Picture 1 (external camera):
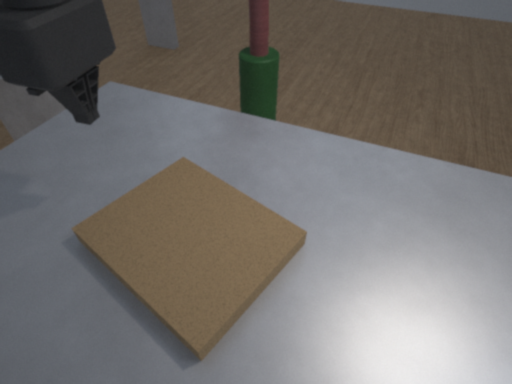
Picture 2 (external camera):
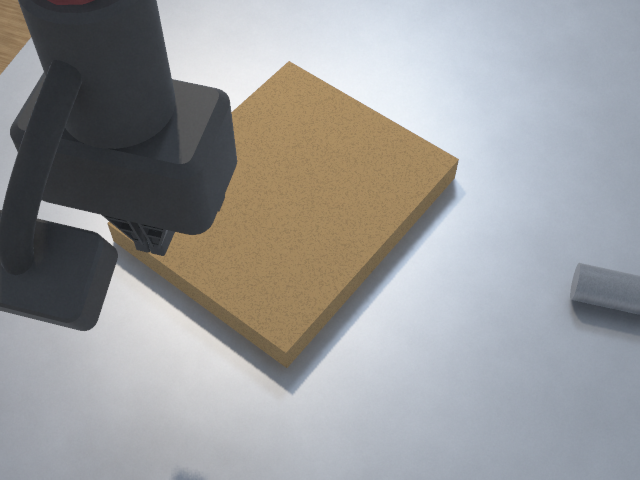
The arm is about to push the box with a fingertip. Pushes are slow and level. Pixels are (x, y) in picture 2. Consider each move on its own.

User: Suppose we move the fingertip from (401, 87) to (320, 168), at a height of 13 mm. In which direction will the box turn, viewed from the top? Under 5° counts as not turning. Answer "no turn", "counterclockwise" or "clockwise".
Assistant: no turn

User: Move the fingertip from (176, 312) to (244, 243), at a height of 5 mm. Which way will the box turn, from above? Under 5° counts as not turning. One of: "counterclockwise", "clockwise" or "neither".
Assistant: neither

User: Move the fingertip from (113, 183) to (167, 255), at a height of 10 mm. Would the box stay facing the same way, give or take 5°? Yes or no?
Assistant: No

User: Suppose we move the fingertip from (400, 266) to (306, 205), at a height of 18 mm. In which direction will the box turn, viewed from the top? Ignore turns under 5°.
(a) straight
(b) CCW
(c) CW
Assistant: a

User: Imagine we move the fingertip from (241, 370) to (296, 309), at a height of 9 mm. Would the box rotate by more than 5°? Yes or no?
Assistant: Yes

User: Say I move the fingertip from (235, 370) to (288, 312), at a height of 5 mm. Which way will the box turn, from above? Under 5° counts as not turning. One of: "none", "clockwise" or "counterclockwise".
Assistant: counterclockwise
